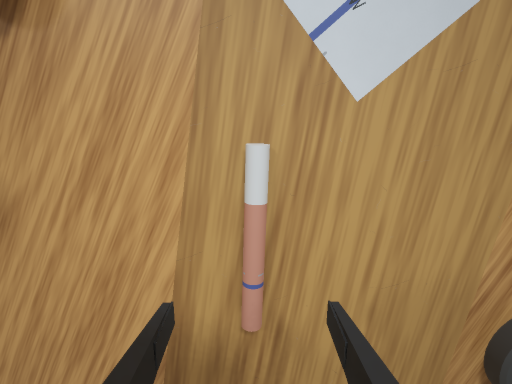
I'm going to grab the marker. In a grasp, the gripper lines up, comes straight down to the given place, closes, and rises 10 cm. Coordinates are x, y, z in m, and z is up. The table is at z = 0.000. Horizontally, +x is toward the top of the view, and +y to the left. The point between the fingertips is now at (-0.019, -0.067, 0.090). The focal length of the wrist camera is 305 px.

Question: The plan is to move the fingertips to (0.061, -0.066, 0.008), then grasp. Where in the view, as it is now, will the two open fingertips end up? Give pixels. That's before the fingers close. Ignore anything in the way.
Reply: (195, 128) and (303, 128)

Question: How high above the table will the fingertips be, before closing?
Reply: 0.008 m

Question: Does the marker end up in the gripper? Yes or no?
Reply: No

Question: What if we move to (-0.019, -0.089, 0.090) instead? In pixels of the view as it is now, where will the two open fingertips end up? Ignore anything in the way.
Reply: (222, 312) and (374, 311)

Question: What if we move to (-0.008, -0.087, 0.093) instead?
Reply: (215, 294) and (373, 293)

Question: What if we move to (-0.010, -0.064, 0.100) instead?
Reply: (160, 307) and (327, 306)
